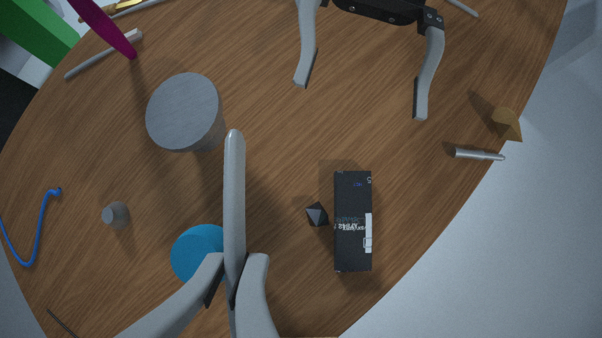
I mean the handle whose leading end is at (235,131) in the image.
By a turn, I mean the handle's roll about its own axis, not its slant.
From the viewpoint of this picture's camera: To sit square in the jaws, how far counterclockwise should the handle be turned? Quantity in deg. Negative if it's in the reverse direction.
-17
